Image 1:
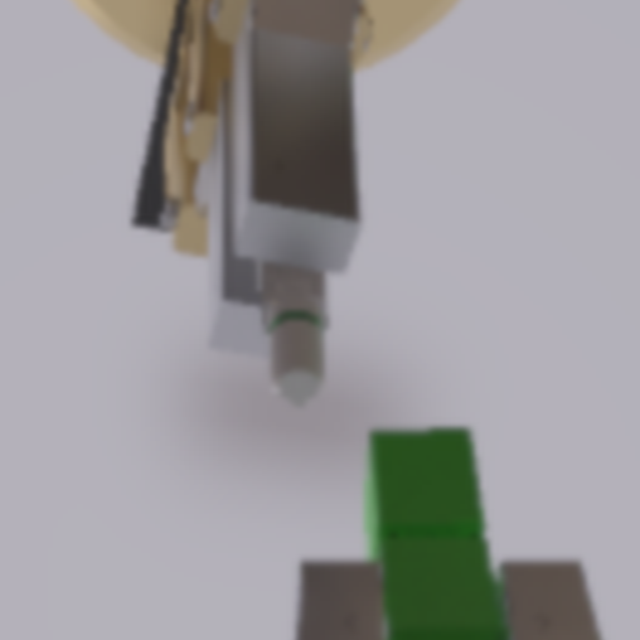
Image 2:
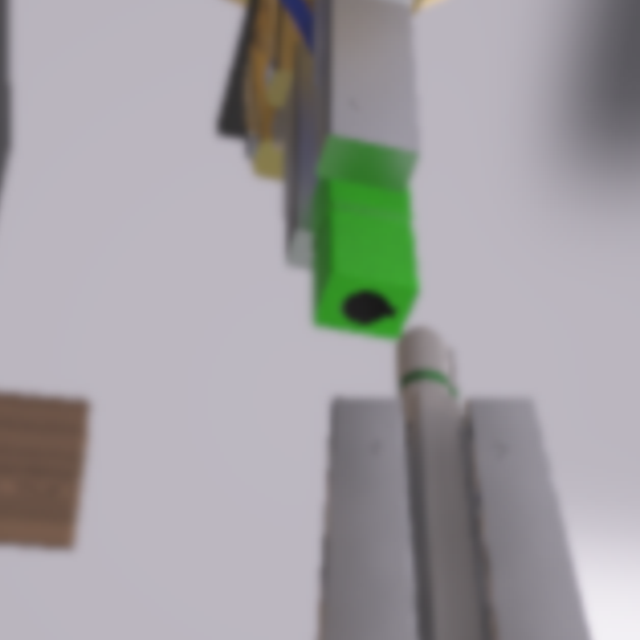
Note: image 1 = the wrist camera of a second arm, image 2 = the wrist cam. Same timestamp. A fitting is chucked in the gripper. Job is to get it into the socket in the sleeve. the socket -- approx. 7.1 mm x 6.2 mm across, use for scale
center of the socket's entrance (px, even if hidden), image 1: [416, 471]
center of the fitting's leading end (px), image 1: [298, 386]
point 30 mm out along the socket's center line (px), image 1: [394, 272]
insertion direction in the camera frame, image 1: [0.01, 0.76, -0.64]
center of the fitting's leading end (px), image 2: [419, 339]
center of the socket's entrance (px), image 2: [365, 307]
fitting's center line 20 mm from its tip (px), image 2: [430, 481]
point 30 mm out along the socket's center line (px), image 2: [375, 501]
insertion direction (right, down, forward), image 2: [-0.01, -0.75, 0.66]
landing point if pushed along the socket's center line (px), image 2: [411, 249]
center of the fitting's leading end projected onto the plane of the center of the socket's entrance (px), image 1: [303, 491]

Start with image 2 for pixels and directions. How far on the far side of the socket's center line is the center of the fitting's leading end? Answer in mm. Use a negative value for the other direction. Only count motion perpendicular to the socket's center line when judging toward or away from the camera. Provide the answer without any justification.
-9

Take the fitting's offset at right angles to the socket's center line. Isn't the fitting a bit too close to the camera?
Yes

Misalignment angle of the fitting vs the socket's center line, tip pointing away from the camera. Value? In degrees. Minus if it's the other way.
0
